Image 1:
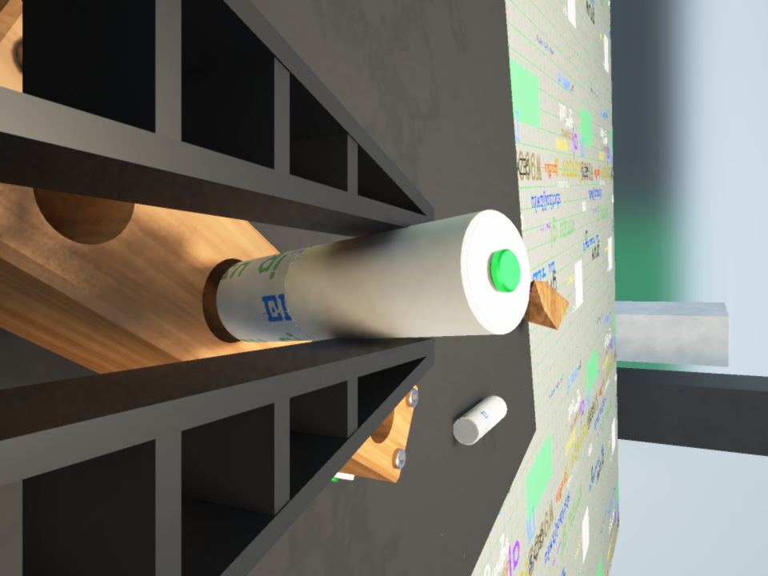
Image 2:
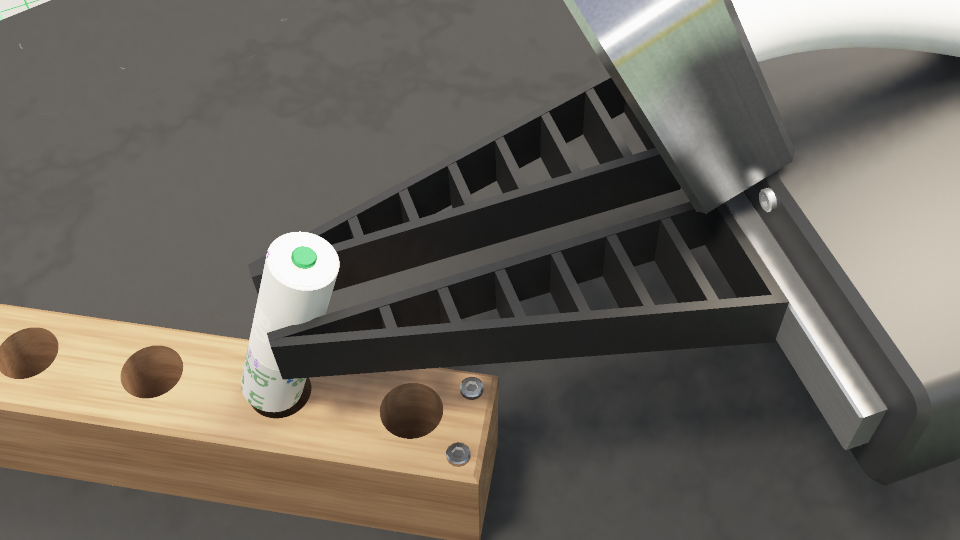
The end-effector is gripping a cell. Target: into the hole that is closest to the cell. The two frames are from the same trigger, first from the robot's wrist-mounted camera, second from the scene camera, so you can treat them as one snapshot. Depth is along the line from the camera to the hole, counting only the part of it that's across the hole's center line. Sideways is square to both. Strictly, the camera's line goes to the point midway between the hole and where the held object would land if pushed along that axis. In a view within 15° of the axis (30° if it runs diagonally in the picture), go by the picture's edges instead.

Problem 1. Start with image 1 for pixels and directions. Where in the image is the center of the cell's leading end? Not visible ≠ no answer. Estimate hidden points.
(251, 301)
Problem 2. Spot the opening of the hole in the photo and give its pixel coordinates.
(233, 300)
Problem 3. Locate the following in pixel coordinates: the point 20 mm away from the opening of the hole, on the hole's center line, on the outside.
(330, 302)
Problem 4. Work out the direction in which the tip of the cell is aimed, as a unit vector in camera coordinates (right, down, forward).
[-0.72, 0.09, 0.69]
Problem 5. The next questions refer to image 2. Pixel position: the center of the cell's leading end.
(271, 385)
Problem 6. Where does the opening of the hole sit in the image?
(279, 390)
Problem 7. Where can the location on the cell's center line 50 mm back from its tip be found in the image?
(303, 259)
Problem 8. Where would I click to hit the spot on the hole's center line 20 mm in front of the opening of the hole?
(265, 344)
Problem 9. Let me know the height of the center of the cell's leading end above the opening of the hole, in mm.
3 mm
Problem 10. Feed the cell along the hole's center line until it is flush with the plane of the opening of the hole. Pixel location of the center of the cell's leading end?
(273, 391)
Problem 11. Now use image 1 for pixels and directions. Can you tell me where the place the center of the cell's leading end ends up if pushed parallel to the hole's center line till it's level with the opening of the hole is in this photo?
(239, 301)
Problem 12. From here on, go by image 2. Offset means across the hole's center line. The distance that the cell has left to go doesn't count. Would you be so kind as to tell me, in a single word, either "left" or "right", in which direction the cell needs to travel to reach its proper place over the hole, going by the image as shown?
right
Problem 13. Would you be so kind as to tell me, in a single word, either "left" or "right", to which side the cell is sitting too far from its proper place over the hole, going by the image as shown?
left
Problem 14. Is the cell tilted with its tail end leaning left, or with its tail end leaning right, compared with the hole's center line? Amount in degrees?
right, 15.3 degrees
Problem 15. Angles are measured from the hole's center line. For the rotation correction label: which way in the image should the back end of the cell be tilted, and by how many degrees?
Left, 15.3°
